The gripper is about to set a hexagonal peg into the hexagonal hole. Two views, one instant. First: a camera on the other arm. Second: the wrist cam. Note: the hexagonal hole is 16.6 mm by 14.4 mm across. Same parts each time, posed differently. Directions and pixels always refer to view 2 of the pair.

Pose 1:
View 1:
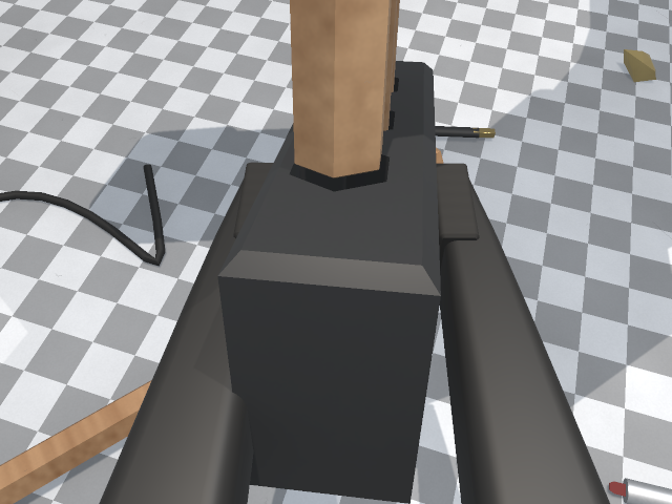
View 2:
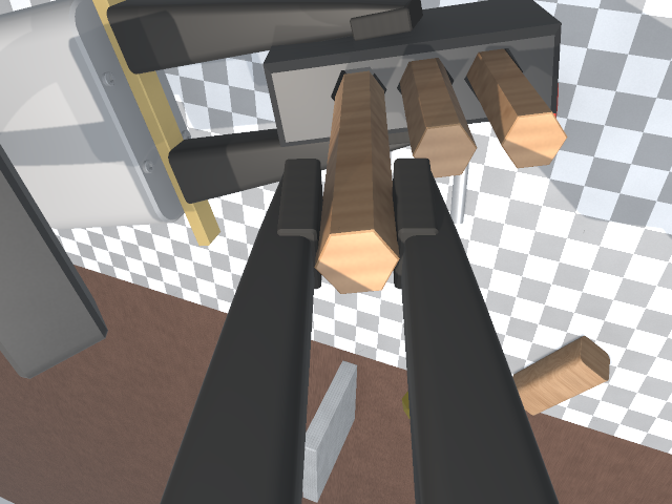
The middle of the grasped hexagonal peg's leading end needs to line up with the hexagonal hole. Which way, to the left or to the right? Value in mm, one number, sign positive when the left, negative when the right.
0

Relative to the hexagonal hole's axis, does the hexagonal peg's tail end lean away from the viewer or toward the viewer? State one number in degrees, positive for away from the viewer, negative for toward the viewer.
-0.1
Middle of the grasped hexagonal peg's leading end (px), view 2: (359, 93)
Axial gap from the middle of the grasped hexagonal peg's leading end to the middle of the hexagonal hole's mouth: 1 mm

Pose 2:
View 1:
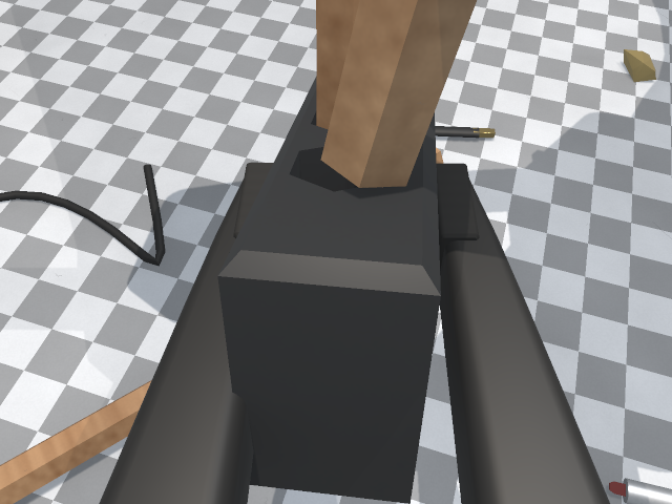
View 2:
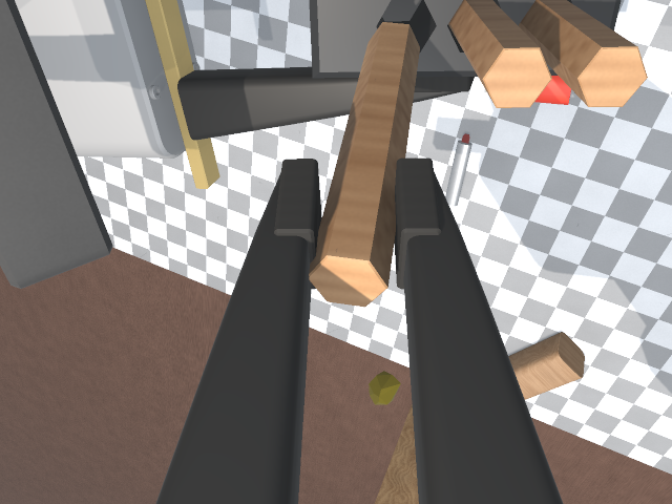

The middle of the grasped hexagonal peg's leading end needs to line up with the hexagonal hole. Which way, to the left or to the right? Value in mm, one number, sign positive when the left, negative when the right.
-3

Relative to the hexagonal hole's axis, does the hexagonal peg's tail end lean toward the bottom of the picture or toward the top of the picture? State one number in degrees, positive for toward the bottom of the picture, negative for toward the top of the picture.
12.8
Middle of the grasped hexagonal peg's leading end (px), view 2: (394, 44)
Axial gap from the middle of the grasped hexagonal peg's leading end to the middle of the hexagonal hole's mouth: 3 mm

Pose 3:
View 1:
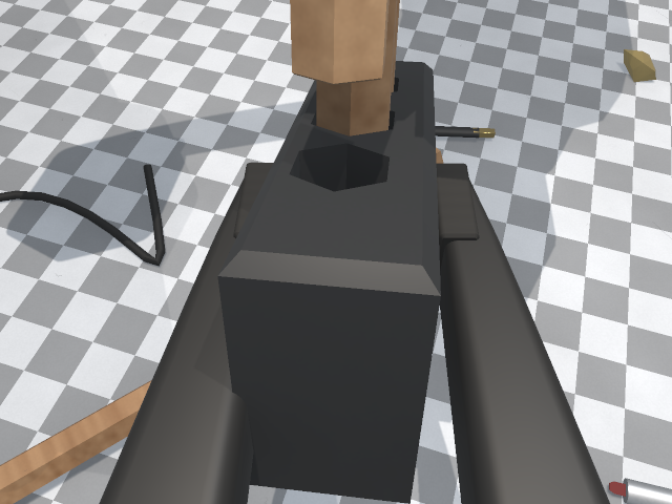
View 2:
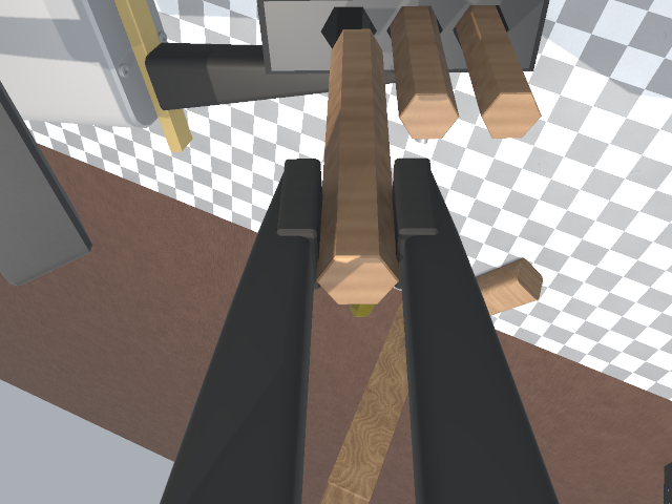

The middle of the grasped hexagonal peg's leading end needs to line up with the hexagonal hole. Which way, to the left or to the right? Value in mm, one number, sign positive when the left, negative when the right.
2

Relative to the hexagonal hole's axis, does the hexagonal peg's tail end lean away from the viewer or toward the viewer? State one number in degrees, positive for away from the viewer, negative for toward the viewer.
0.0
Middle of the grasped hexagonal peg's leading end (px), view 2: (356, 50)
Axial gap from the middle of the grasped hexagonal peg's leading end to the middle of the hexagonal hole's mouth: 14 mm

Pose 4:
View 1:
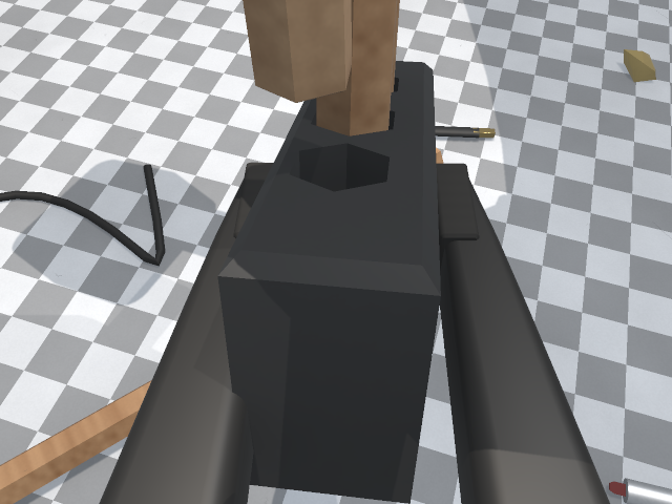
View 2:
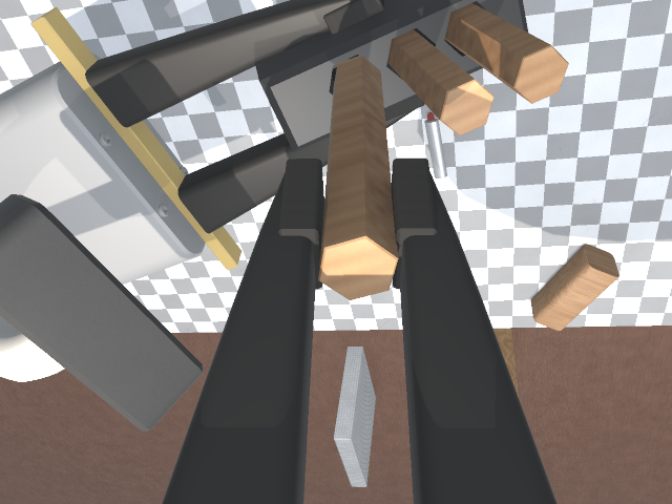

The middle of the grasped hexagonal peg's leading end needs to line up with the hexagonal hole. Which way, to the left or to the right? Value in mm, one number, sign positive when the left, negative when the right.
-2

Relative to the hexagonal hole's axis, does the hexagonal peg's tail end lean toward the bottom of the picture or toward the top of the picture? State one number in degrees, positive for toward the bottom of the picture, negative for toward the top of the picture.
3.6
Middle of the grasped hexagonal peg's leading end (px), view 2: (356, 78)
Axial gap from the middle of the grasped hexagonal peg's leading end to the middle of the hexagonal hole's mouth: 13 mm

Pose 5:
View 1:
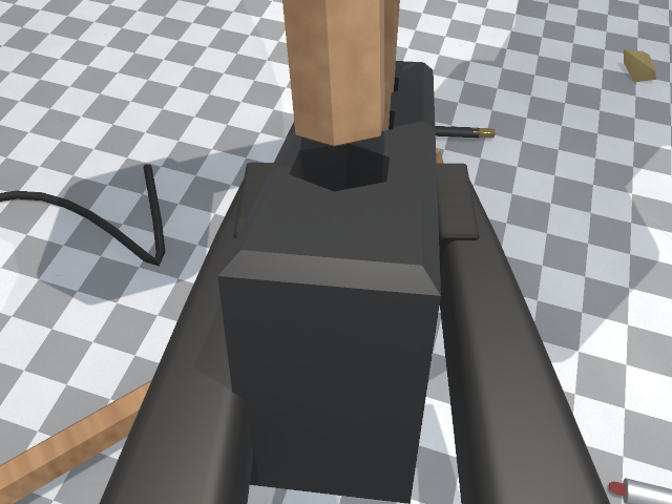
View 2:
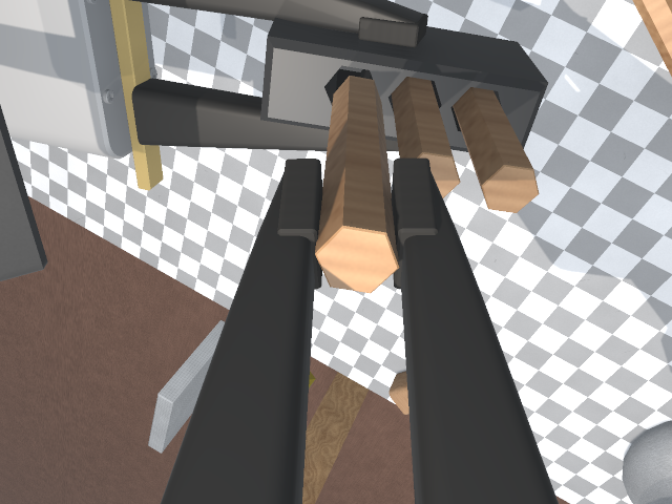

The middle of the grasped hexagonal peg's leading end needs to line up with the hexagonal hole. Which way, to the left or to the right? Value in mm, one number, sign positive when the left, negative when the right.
2

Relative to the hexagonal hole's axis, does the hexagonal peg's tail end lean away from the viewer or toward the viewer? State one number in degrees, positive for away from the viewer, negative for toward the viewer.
-3.8
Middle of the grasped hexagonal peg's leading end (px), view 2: (357, 98)
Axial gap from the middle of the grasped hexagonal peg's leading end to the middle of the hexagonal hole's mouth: 5 mm

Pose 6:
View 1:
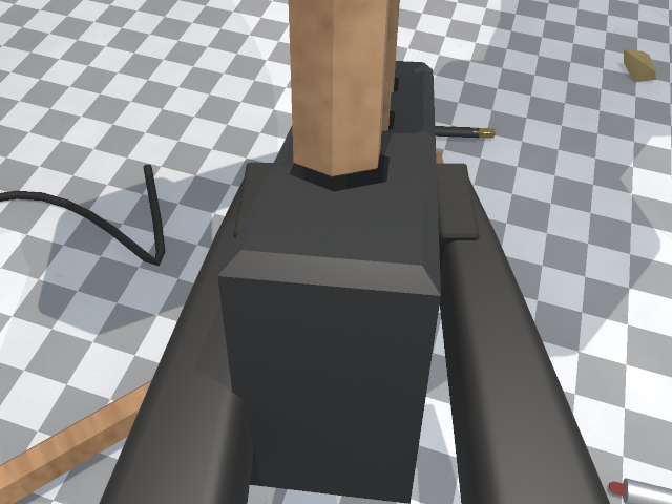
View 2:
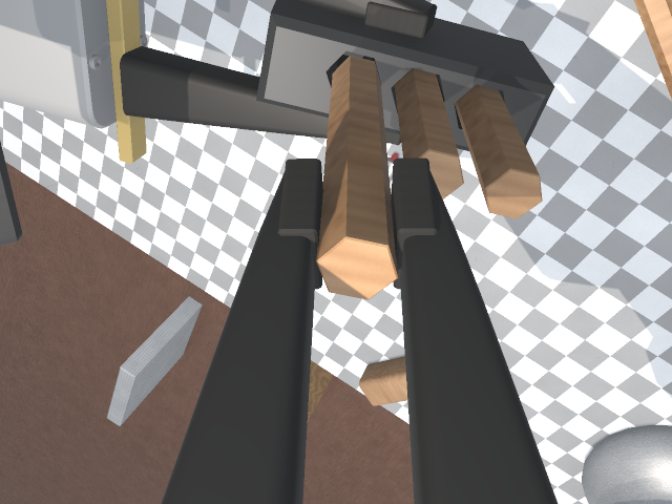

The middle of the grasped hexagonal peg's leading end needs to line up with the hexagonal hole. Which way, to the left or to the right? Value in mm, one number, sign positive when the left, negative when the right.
1

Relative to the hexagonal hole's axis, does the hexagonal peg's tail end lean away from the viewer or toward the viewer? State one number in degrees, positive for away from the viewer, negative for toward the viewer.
-0.1
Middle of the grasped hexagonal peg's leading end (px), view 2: (356, 78)
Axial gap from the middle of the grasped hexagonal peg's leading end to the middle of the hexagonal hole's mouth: 1 mm
